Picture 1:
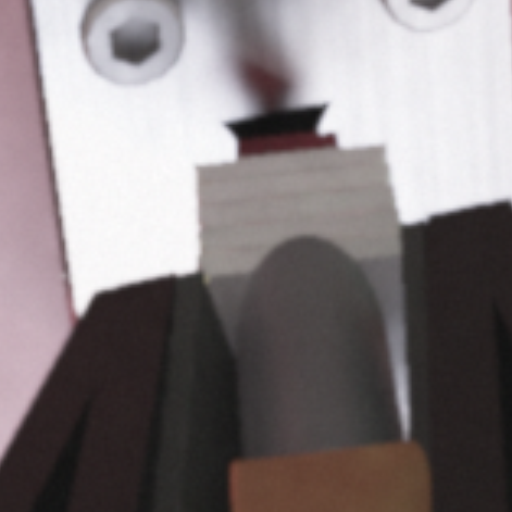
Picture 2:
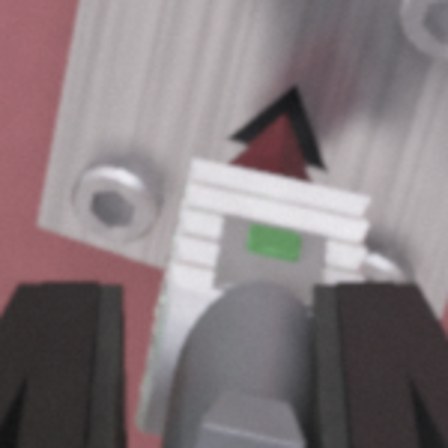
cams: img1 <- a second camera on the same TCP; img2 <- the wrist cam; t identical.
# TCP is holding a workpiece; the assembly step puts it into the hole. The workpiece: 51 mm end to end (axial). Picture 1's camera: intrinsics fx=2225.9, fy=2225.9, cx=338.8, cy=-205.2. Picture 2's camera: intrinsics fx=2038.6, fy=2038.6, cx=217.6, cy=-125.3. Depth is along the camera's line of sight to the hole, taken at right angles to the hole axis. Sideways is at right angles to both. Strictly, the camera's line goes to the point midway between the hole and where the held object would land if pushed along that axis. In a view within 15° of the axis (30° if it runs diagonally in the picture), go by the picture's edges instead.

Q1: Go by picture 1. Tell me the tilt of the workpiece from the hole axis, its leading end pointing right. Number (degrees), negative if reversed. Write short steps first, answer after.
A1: Leading end at [288, 160]
30 mm back along its center line: [326, 462]
If it were straight, that would be at [420, 443]
The difference has a component of 93.2 px left
At about 20.19 px/mm, that's 93.2 / 20.19 = 4.6 mm
Its back end leans asin(4.6 / 30) = 9° that way, so its leading end points right
=> +9
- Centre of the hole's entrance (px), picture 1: [279, 140]
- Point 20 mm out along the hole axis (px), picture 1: [358, 308]
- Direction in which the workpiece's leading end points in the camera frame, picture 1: [-0.08, -0.35, 0.93]
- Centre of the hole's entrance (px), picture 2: [283, 132]
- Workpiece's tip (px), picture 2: [274, 154]
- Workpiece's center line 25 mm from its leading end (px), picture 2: [237, 427]
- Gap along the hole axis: 2.6 mm
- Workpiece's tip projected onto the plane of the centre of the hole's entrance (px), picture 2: [283, 132]
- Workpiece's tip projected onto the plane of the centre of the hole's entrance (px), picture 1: [278, 140]
